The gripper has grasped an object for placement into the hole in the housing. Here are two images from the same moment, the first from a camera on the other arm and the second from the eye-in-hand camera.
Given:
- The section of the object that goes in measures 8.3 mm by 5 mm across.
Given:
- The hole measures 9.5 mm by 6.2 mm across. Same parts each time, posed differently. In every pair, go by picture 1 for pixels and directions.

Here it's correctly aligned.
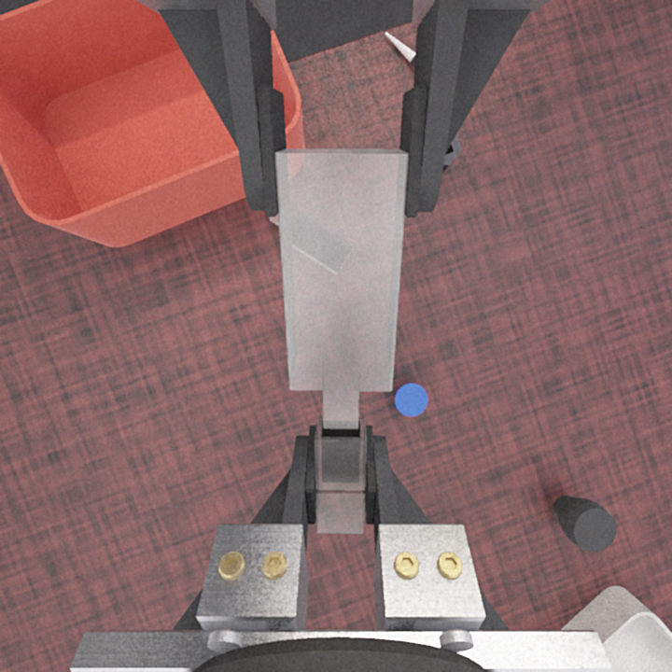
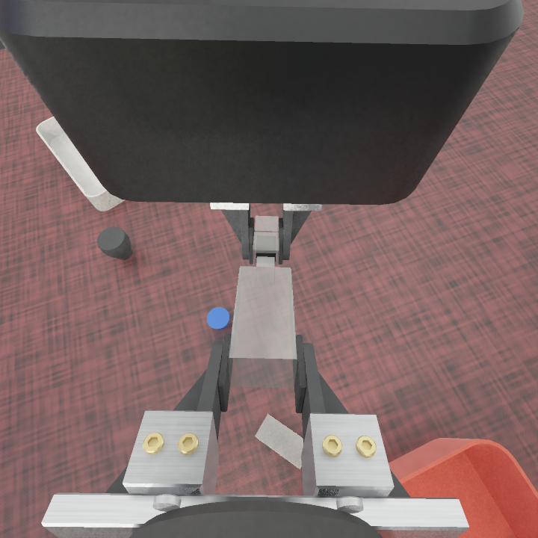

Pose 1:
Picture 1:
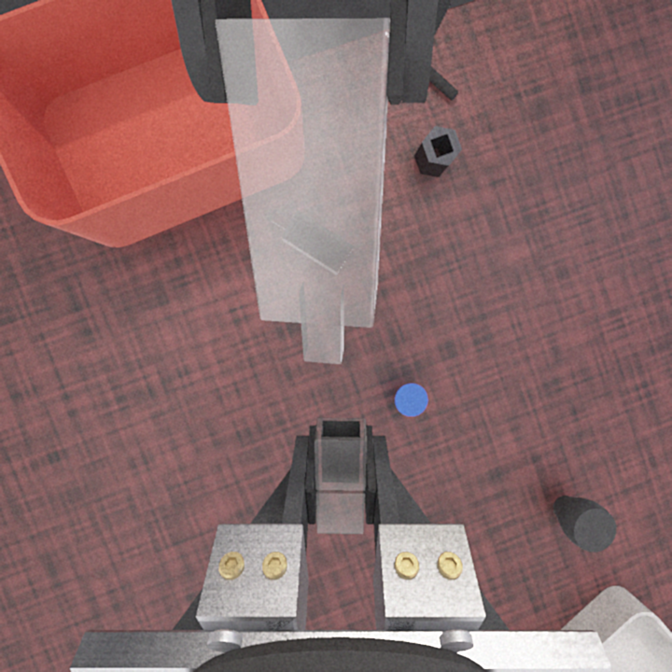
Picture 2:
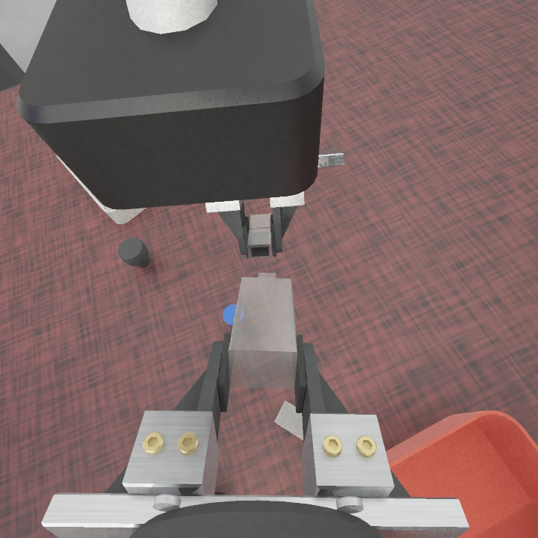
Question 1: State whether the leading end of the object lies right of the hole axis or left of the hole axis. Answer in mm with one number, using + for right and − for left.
-4
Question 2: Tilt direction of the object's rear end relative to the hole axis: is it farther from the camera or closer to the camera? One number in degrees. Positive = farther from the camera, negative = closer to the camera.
-11
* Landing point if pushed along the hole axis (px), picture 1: (325, 425)
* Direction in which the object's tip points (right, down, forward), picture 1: [0.00, 0.80, 0.60]
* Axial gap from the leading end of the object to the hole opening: 20 mm

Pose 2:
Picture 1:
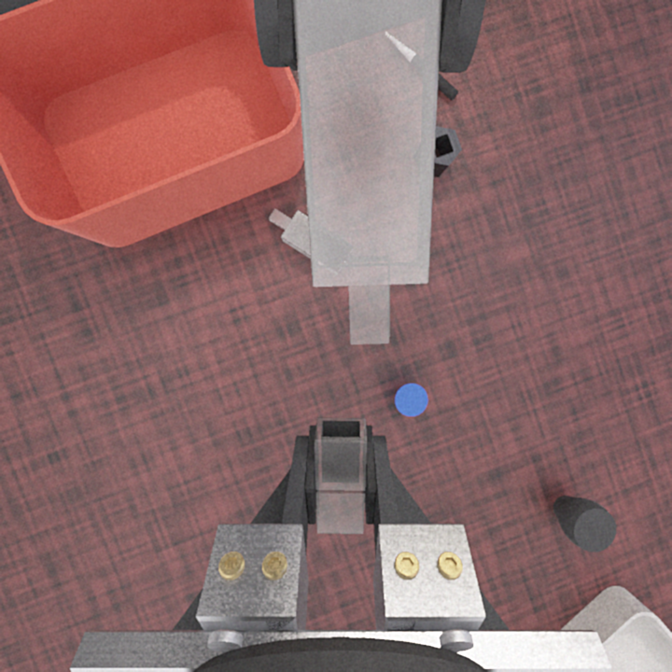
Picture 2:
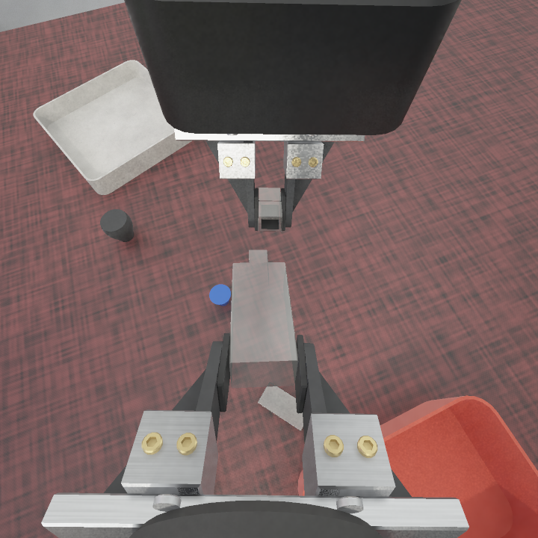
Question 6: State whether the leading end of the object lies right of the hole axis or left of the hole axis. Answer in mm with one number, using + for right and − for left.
+6
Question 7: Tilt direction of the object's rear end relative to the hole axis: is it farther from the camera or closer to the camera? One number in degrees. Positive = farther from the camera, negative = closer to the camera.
+3
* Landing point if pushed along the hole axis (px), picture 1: (365, 428)
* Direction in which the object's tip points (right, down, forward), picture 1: [0.04, 0.92, 0.40]
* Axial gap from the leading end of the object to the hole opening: 25 mm

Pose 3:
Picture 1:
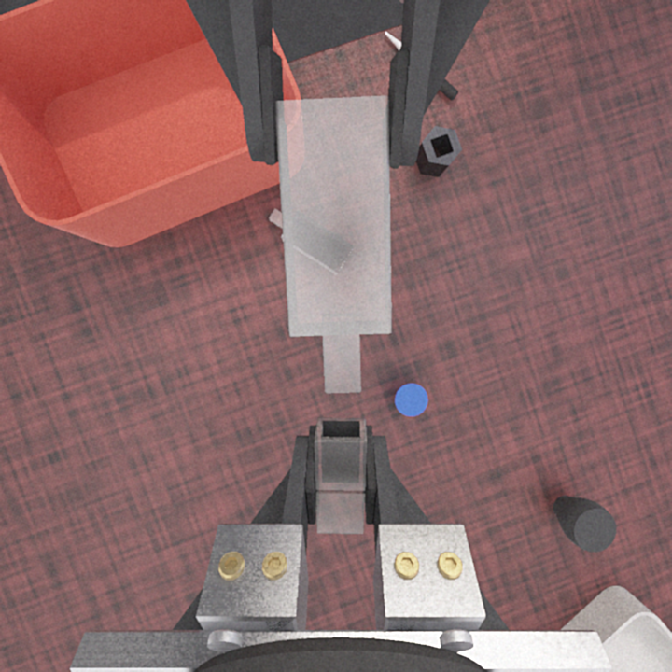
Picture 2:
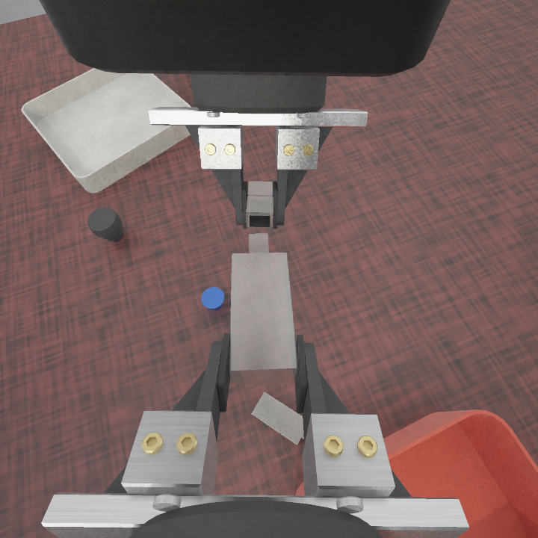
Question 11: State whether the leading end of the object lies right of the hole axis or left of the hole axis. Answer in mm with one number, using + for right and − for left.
+1
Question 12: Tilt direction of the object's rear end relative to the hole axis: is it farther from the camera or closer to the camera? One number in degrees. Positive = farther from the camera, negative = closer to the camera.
+15
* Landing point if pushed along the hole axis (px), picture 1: (343, 425)
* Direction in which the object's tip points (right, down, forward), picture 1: [0.04, 0.98, 0.19]
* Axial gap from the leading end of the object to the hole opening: 11 mm

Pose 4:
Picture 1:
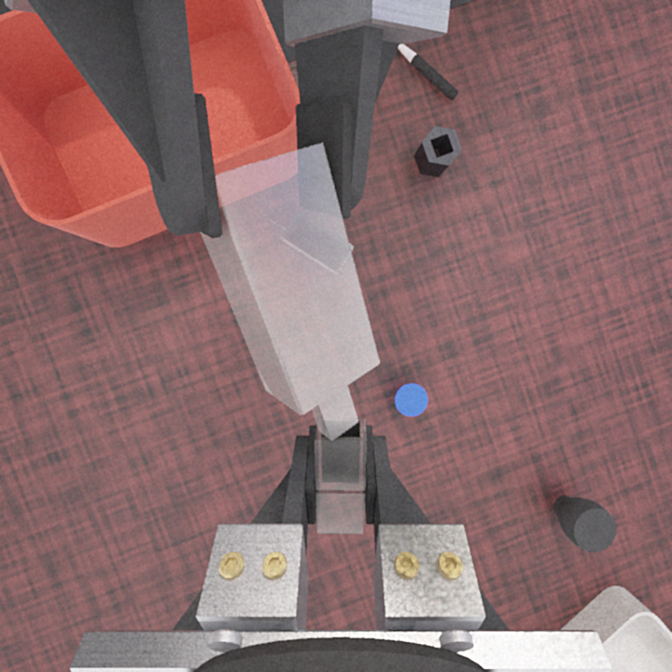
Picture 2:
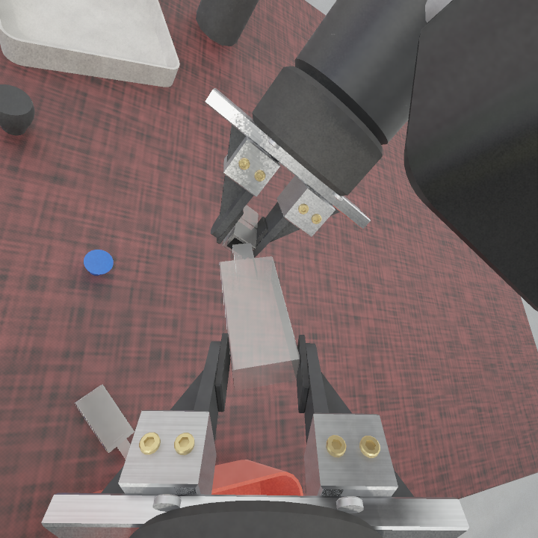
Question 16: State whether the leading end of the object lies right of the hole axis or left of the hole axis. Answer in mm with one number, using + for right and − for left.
0
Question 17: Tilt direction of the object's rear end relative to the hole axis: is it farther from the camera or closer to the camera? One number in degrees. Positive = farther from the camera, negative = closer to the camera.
+1
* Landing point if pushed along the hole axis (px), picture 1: (339, 433)
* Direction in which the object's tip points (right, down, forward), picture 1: [0.26, 0.87, 0.42]
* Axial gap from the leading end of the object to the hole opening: 2 mm

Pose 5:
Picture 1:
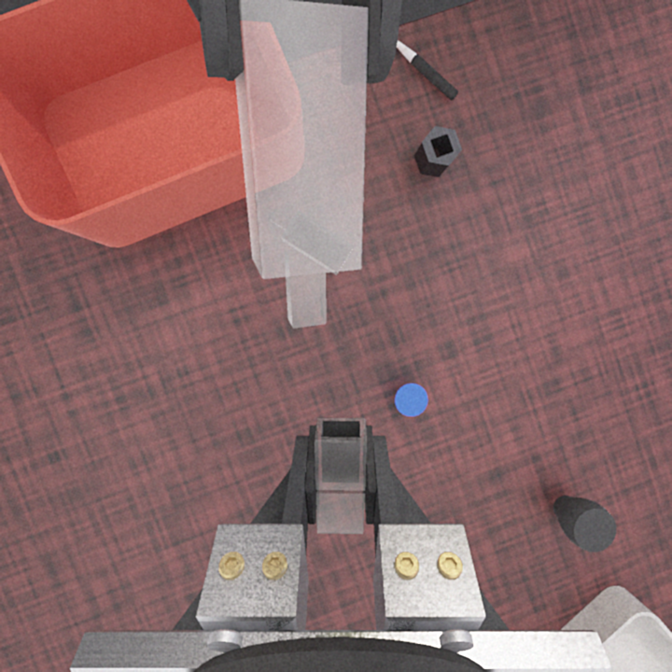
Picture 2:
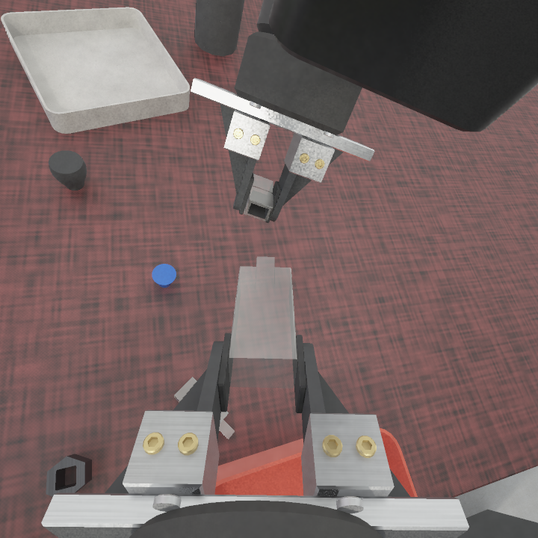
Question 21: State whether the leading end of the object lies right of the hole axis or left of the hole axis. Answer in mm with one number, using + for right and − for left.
-8
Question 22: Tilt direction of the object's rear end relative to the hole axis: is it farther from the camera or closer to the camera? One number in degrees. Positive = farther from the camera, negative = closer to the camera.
0
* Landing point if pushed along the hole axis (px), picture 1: (310, 401)
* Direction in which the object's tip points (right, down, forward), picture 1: [0.00, 0.90, 0.45]
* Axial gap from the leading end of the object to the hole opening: 24 mm
